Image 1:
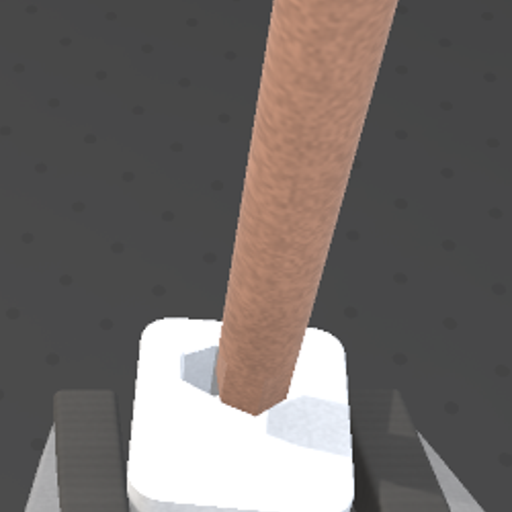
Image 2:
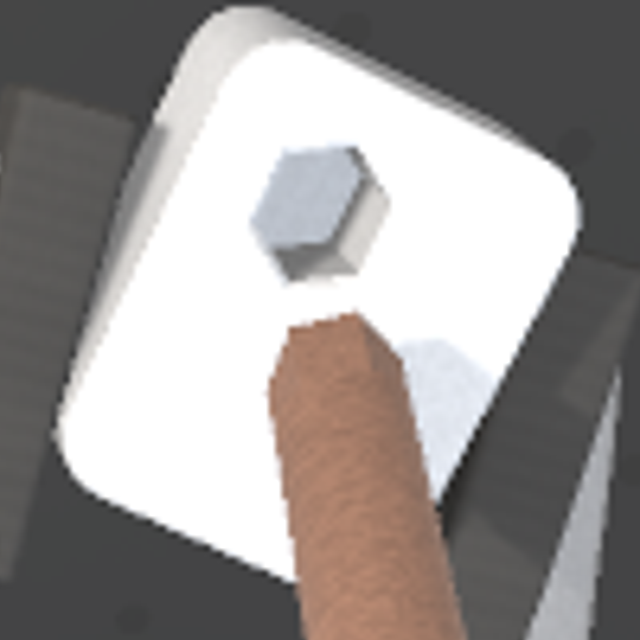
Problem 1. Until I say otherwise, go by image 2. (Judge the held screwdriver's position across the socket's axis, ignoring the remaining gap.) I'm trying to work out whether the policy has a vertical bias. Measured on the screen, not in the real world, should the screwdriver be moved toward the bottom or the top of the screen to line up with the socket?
Top

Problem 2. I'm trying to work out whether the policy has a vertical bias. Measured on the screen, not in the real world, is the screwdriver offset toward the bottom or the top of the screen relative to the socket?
Bottom

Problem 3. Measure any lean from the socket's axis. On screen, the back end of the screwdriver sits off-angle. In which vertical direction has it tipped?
Down

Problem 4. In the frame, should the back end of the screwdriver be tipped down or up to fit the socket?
up

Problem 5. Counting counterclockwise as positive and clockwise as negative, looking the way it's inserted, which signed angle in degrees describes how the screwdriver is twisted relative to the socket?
9.2°

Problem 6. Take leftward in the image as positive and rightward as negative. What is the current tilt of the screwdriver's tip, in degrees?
-5.5°
